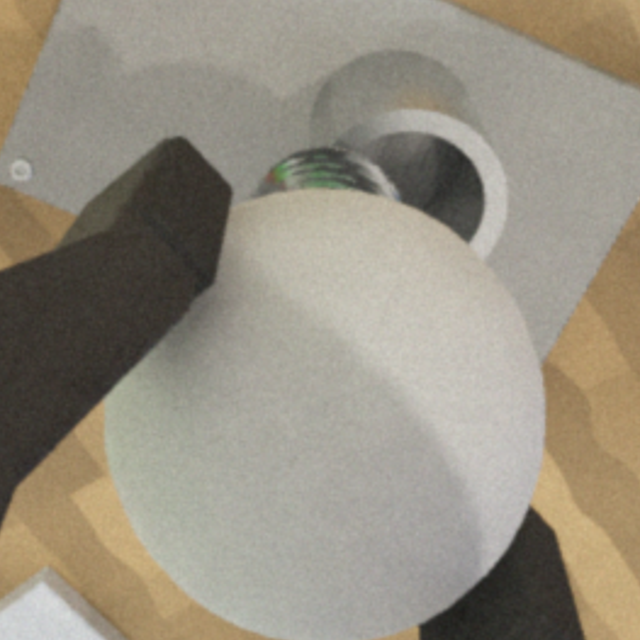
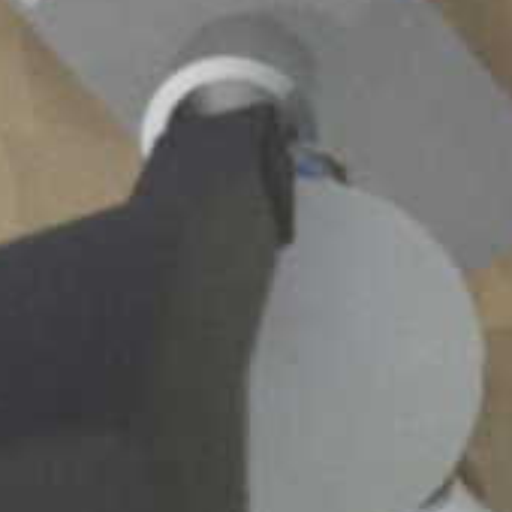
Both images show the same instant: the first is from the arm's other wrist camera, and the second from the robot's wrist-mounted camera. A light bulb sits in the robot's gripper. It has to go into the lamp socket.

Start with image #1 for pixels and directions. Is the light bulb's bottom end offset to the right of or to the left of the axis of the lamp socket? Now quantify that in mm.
left, 14 mm
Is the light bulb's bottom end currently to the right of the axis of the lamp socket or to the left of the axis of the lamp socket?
left
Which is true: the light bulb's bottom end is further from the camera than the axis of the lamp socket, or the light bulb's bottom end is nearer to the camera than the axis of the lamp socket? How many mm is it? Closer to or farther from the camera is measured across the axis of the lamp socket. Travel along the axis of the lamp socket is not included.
nearer, 4 mm
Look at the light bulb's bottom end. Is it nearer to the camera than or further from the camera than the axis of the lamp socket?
nearer
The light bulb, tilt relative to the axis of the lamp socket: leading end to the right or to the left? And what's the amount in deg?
right, 1 deg
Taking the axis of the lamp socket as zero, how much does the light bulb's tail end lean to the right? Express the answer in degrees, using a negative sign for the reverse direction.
-1
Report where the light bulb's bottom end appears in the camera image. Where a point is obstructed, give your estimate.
(325, 216)
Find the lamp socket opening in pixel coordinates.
(408, 203)
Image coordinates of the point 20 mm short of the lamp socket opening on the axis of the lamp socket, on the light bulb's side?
(419, 252)
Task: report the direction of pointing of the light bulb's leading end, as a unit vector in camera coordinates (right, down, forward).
[0.05, -0.30, 0.95]
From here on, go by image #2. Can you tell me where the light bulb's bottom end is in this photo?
(293, 203)
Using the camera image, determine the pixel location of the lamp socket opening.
(230, 143)
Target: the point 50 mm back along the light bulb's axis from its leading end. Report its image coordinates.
(292, 340)
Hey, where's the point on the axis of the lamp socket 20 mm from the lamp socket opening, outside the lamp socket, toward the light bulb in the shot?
(221, 181)
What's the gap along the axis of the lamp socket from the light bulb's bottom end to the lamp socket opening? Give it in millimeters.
11 mm
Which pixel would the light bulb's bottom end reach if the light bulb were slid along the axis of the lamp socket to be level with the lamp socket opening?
(294, 182)
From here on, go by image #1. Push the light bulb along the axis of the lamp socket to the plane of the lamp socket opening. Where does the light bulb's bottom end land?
(324, 192)
